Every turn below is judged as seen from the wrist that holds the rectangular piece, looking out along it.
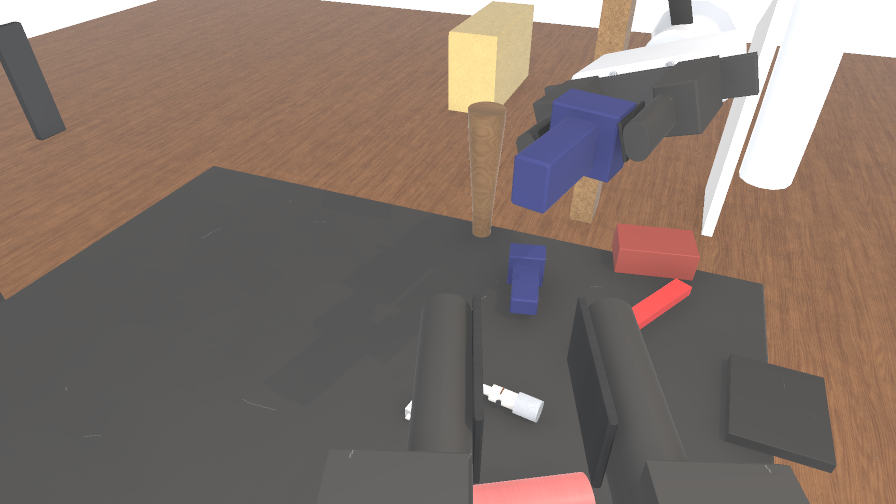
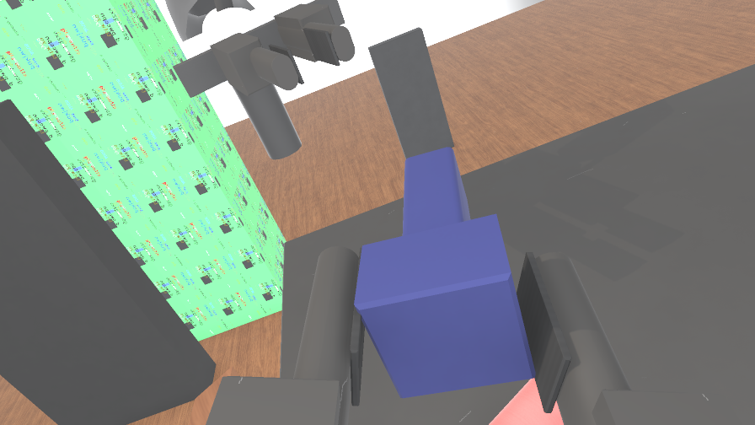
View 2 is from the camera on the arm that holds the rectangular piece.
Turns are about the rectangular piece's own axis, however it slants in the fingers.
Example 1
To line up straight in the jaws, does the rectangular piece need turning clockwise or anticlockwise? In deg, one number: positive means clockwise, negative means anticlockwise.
19.5
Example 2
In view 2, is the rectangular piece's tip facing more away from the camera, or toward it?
Away
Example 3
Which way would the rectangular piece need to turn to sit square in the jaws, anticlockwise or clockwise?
Clockwise
